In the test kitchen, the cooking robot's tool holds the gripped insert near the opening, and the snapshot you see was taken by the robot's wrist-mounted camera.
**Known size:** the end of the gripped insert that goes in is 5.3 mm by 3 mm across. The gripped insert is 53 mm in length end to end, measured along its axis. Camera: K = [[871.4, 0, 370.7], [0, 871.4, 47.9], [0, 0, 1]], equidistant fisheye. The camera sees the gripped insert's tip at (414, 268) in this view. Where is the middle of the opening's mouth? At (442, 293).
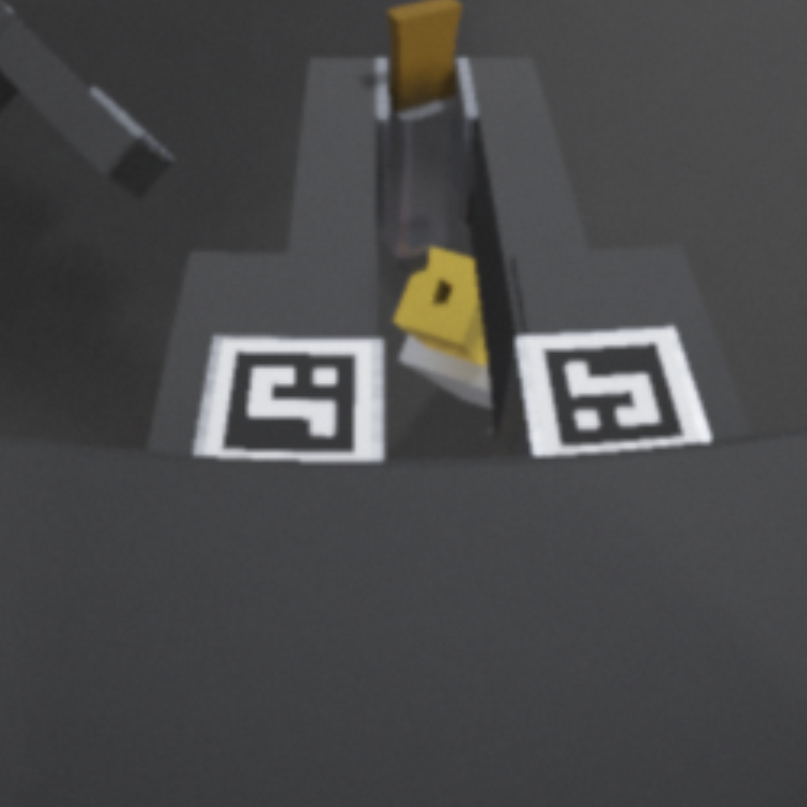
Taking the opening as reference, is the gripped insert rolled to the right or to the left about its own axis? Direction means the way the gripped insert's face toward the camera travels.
Left
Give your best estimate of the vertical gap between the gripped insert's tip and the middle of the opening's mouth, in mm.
18.6 mm
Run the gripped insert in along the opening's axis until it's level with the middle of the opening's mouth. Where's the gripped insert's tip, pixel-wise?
(435, 291)
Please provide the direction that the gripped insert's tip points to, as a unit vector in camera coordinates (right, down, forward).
[0.00, 0.87, 0.50]
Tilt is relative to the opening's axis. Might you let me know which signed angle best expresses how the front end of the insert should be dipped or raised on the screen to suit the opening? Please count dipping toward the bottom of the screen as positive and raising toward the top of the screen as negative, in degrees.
-30°
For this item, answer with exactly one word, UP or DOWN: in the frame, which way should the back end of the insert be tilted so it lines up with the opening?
DOWN
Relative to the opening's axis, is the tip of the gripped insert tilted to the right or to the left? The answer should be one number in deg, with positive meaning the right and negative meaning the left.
-13
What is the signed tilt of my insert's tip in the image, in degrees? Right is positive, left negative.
-13°
